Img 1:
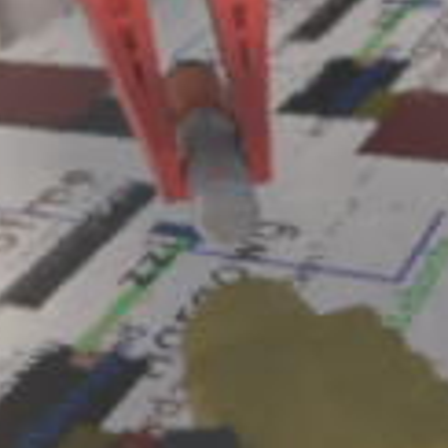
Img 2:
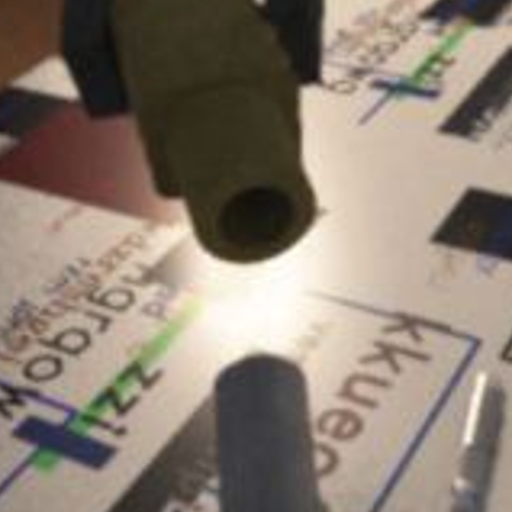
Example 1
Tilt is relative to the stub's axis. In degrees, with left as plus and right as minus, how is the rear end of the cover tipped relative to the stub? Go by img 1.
-11°
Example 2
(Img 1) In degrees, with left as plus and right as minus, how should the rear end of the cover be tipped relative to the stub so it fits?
+11°
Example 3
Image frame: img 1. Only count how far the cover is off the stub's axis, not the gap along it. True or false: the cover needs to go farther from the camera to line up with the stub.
False
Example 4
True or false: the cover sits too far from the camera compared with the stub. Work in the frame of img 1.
True
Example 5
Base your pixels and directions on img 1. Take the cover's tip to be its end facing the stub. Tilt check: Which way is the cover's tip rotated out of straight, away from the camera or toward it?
The tip is rotated 4° toward the camera.
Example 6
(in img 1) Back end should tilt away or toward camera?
toward
